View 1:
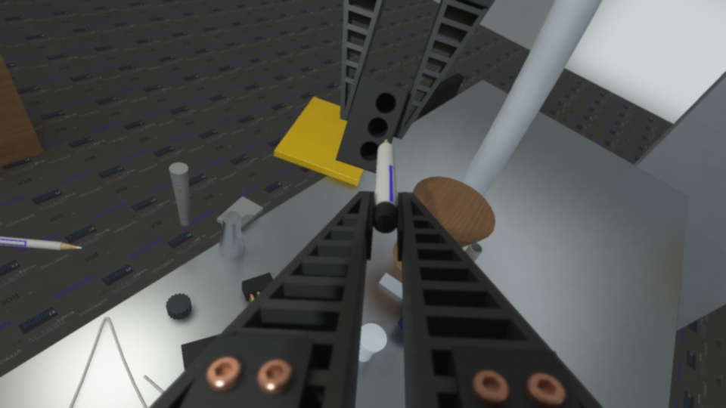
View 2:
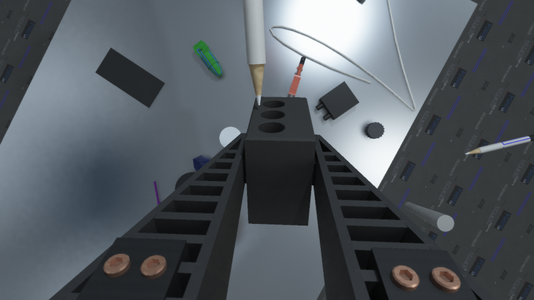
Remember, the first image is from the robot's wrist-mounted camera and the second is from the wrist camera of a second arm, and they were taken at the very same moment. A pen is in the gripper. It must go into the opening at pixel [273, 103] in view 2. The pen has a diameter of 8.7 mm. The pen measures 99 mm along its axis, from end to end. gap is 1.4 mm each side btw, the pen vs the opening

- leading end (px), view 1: [386, 140]
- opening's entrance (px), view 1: [370, 151]
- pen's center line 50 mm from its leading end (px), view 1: [385, 172]
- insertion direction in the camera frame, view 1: [0.06, -0.26, 0.96]
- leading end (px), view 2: [259, 105]
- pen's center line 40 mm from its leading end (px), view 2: [253, 14]
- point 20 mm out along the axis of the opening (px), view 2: [273, 64]
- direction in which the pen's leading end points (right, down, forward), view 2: [0.05, 0.95, 0.32]
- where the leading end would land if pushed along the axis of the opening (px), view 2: [259, 110]
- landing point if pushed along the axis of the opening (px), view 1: [386, 139]
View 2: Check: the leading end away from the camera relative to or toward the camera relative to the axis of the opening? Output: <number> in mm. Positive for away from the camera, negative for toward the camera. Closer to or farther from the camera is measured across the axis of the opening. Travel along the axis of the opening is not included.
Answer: -9
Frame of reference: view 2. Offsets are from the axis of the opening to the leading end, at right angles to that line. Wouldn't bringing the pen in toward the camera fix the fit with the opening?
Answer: No
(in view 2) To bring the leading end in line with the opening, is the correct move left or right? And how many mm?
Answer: right, 7 mm
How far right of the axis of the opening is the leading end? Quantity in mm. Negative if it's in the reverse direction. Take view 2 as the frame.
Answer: -7
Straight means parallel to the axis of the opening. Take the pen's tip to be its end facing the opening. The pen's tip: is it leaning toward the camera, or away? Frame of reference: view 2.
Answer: toward
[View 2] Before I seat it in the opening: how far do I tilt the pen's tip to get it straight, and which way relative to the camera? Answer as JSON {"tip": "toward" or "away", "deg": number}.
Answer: {"tip": "away", "deg": 11}
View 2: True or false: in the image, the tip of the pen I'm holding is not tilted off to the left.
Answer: True
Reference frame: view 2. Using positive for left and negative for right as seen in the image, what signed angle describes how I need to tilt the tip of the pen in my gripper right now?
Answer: 3°
